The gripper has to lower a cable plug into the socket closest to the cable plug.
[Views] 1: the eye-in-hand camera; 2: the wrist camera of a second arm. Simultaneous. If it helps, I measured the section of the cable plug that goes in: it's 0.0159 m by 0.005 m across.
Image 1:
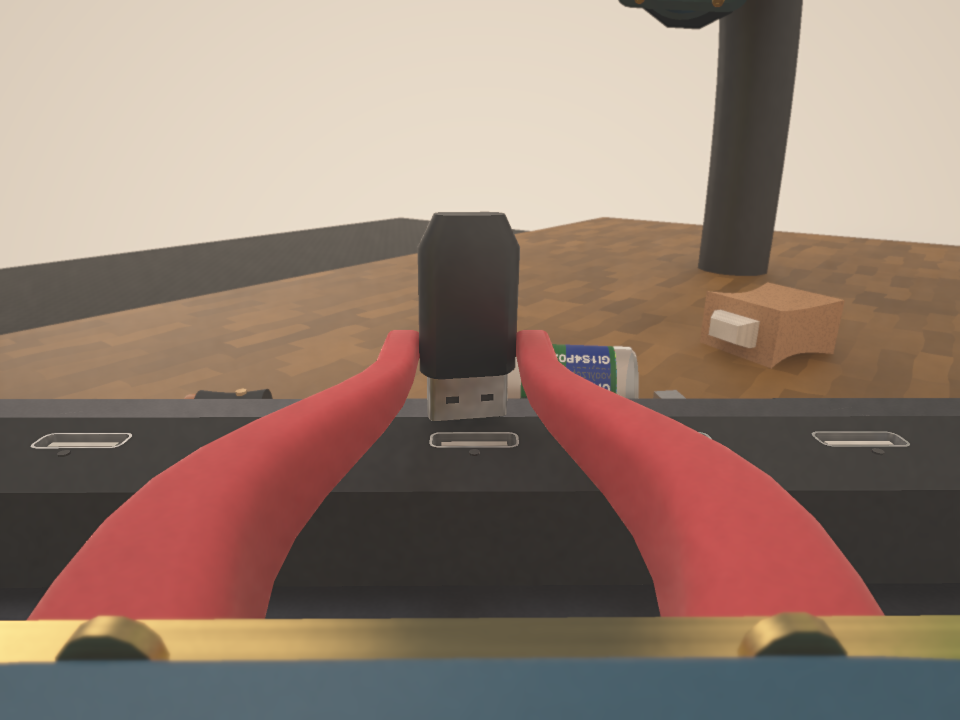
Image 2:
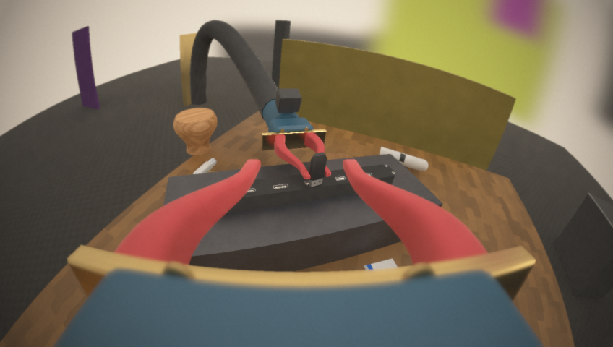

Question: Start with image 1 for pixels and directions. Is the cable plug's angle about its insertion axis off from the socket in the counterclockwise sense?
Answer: Yes.
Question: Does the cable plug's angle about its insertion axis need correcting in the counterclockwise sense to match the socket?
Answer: No.
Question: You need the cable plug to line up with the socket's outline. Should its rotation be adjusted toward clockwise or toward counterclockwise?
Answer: It should be adjusted toward clockwise.
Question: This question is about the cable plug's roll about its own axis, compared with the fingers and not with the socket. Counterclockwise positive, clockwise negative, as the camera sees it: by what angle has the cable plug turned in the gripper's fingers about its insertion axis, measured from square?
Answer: 12°
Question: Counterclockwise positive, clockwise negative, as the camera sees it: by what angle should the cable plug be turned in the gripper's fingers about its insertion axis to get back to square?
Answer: -12°
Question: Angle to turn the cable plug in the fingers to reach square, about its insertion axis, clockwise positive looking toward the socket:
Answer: +12°
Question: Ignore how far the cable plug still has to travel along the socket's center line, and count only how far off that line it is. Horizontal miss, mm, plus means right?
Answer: -1.4 mm
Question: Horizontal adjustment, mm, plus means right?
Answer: 1.4 mm
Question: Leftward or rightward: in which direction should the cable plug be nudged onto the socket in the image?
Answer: Rightward
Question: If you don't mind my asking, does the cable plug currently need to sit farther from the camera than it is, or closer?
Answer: closer
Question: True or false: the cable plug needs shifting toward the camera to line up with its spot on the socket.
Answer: True
